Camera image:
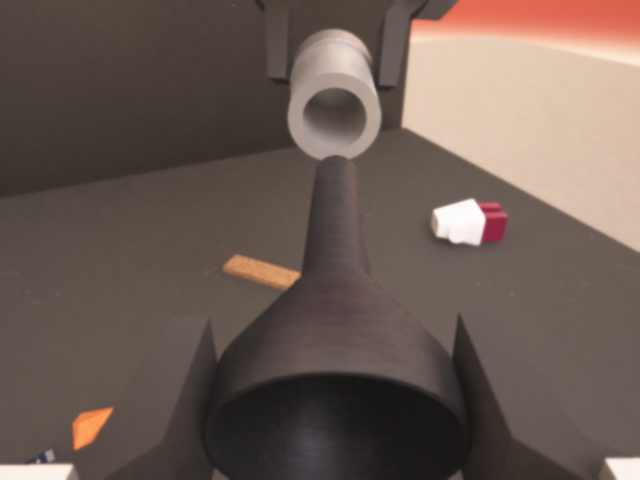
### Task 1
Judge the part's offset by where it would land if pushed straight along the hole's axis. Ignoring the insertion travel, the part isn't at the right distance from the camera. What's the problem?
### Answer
It's too far from the camera.

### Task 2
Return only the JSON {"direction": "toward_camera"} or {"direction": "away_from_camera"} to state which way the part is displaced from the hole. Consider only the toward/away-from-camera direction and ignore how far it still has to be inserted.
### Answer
{"direction": "away_from_camera"}

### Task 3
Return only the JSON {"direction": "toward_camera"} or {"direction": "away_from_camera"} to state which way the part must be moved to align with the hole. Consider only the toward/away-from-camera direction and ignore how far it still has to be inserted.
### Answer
{"direction": "toward_camera"}
